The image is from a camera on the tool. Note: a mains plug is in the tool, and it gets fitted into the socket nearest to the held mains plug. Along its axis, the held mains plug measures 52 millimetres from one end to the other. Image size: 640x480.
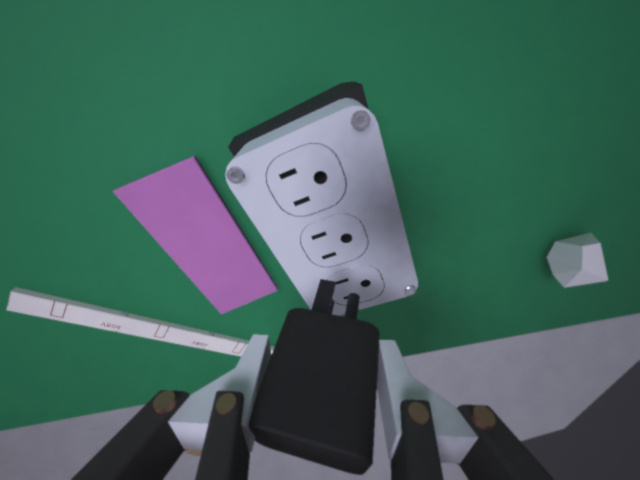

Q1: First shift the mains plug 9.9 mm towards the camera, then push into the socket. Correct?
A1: Not yet. Swing the mains plug's rear end 15.0 degrees right and 3.6 degrees towards the camera, pivoting on its leading end. Turn it 23.1 degrees counterclockwise, as seen from its rear end. Then make that move, and slide it straight in.
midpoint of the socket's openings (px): (334, 242)
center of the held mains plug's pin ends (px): (340, 293)
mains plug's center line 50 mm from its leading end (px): (308, 442)
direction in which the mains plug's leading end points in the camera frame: [0.23, -0.63, 0.74]
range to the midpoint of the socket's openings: 11.6 cm
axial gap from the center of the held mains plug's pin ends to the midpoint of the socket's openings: 22.2 mm
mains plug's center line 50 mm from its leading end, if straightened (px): (357, 442)
